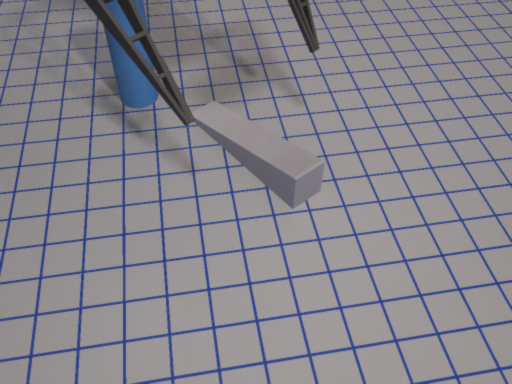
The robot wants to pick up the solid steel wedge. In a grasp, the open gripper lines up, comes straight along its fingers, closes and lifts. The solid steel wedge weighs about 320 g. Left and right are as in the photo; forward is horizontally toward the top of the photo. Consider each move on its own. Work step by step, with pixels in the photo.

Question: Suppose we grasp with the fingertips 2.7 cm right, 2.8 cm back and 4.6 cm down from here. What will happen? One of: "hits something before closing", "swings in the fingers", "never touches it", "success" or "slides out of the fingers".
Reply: Open fingertips: [243, 214] and [348, 136]
Their height above the table: 1.6 cm
Way in: clear.
The fingers overlap it by 1.1 cm from their tips.
Width at the pads: 2.4 cm
Once gripped, the pads press on it head-on.
Weight: about 320 g
Center of mass: [264, 153]
The pads can hold that.
Answer: success

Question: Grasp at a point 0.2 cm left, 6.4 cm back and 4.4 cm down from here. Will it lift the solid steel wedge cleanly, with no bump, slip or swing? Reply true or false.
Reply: Open fingertips: [187, 264] and [310, 173]
Their height above the table: 1.8 cm
Way in: a finger hits the solid steel wedge at [304, 158].
Answer: false

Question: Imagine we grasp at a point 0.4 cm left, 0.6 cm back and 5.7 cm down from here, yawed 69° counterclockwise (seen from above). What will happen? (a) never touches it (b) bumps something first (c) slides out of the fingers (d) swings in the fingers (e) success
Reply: Open fingertips: [223, 116] and [280, 211]
Their height above the table: 0.5 cm
Way in: a finger hits the solid steel wedge at [218, 114].
Answer: b

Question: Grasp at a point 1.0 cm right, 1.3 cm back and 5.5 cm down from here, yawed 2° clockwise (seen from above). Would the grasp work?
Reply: Open fingertips: [213, 203] and [321, 134]
Their height above the table: 0.7 cm
Way in: clear.
The fingers overlap it by 1.7 cm from their tips.
Width at the pads: 2.3 cm
Once gripped, the pads press on it head-on.
Weight: about 320 g
Center of mass: [264, 153]
The pads can hold that.
Answer: Yes

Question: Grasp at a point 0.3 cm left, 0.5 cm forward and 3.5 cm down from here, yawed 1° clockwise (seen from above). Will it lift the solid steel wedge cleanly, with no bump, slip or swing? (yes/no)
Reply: Open fingertips: [193, 159] and [302, 93]
Their height above the table: 2.7 cm
Way in: clear.
Between the pads: nothing. They close 1.1 cm short of it.
Answer: no

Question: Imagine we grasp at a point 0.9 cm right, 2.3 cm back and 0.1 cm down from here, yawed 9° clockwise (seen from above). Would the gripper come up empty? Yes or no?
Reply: Open fingertips: [201, 143] and [339, 80]
Their height above the table: 6.1 cm
Way in: clear.
Between the pads: nothing. They close 7.9 cm to the side of it.
Answer: Yes
